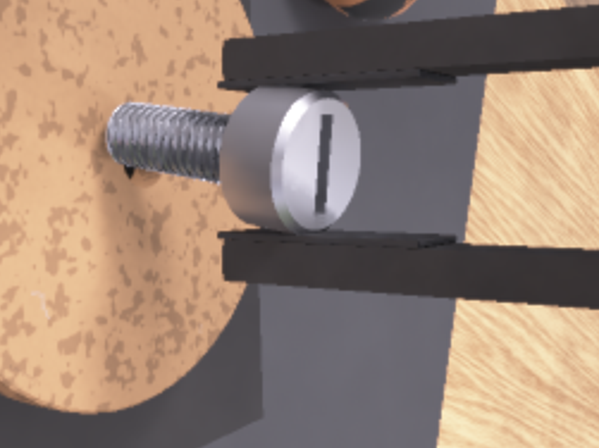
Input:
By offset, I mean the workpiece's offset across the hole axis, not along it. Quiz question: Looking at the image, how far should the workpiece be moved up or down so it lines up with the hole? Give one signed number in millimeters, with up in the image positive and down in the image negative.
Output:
-3 mm
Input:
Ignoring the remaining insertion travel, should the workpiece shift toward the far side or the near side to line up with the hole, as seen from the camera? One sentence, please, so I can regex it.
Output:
It should shift toward the far side.
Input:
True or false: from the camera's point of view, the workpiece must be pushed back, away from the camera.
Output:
True
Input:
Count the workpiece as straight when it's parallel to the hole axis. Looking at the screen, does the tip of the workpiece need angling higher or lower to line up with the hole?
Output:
Lower
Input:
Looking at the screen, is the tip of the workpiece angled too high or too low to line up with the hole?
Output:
Too high
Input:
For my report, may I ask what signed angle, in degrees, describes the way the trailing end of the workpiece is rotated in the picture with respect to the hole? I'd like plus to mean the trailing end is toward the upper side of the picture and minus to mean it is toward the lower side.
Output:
-7°
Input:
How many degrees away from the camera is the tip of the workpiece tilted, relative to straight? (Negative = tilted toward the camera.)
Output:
5°
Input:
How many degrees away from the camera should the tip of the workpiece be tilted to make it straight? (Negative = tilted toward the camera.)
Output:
-5°
